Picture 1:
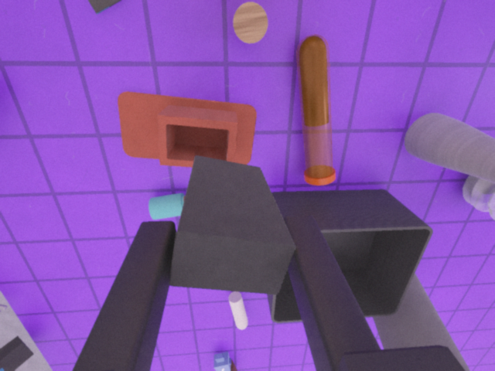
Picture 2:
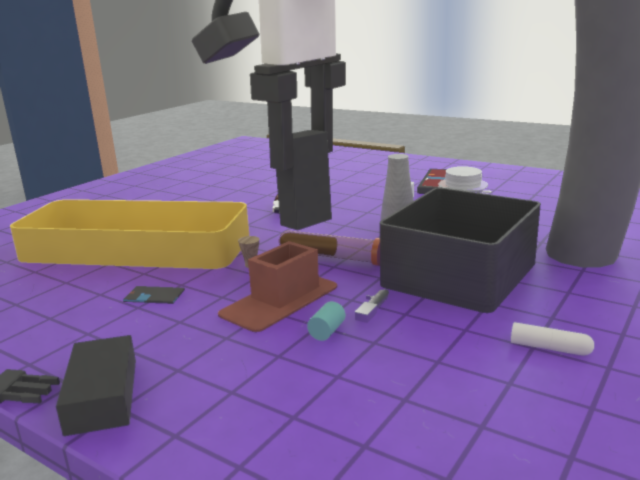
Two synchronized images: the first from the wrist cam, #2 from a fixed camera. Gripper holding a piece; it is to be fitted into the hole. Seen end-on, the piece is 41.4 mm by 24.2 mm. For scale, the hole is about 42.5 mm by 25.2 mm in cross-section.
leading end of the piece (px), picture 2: [306, 222]
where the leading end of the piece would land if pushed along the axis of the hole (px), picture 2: [307, 250]
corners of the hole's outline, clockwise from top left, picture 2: [256, 258], [289, 243], [309, 249], [276, 265]
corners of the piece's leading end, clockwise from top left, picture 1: [195, 154], [261, 167], [252, 200], [189, 190]
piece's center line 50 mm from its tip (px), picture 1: [228, 222]
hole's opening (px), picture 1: [197, 144]
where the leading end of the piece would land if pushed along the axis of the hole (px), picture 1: [225, 162]
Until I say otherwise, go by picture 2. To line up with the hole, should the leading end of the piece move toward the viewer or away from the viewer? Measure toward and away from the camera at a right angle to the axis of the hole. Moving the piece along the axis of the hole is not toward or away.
toward
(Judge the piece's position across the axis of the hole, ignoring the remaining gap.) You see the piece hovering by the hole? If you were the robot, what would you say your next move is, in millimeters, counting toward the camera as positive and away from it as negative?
+6.1 mm
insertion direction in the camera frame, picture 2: [0.04, 0.93, 0.37]
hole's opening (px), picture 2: [283, 254]
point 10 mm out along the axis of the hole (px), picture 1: [196, 149]
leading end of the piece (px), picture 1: [225, 178]
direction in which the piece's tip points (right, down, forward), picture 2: [0.06, 0.95, 0.32]
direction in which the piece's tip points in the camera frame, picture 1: [-0.11, -0.42, 0.90]
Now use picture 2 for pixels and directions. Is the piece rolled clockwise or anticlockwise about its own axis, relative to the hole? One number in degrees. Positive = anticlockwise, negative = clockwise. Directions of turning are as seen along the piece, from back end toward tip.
-7
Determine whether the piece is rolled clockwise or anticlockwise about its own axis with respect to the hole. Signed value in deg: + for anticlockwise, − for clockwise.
-7
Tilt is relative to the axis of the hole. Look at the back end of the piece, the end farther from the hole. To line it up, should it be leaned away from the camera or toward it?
Toward it
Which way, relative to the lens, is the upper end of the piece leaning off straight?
Away from the lens
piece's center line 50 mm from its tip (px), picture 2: [302, 167]
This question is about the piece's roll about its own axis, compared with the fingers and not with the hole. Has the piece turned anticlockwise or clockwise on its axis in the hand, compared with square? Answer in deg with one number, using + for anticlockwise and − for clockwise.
-13
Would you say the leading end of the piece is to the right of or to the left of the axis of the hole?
right
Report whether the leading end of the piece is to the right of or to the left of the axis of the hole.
right
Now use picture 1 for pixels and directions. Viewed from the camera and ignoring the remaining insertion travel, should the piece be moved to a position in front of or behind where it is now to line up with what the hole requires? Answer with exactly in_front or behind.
in_front
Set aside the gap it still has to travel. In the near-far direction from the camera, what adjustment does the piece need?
Move it nearer the camera.
